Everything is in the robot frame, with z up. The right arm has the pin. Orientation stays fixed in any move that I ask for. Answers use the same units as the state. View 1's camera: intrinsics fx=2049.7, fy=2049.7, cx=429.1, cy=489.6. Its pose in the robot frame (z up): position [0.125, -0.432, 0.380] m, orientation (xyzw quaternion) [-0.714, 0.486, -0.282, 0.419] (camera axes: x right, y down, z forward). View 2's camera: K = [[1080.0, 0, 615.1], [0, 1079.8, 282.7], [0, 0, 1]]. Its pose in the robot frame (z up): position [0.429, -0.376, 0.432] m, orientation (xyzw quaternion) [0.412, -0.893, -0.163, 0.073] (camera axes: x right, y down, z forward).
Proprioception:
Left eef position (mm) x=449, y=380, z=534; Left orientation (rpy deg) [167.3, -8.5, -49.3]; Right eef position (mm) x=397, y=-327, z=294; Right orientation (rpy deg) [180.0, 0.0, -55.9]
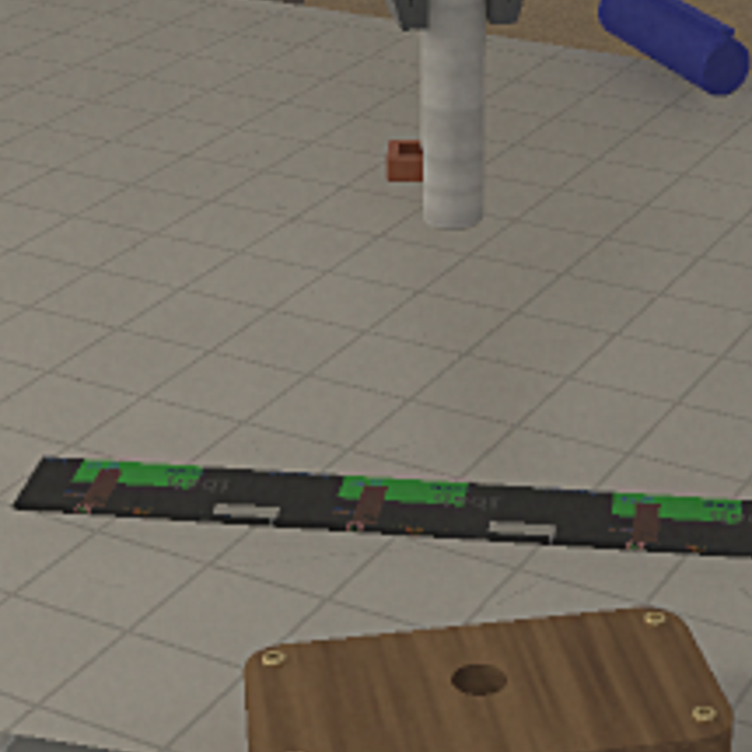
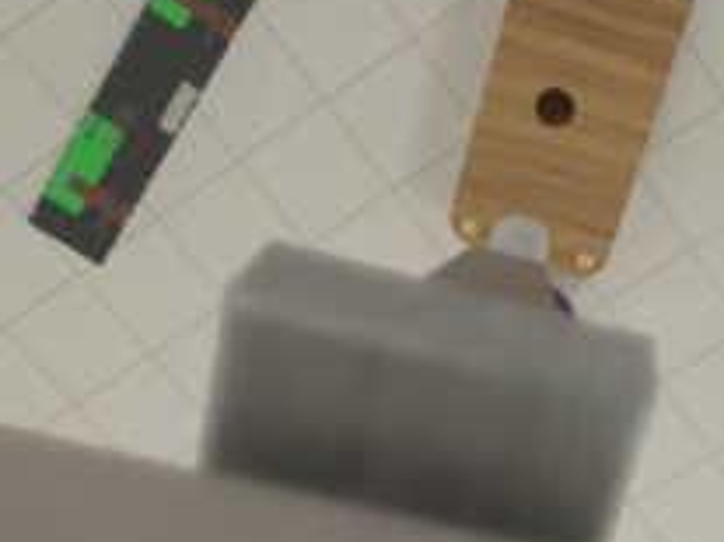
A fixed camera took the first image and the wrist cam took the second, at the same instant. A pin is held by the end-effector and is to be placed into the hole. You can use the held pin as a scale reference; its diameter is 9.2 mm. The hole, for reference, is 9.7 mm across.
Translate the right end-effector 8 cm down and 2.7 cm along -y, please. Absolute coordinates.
x=397, y=-354, z=214

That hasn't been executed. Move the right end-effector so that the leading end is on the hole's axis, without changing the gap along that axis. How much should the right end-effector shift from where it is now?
x=3, y=-4, z=0
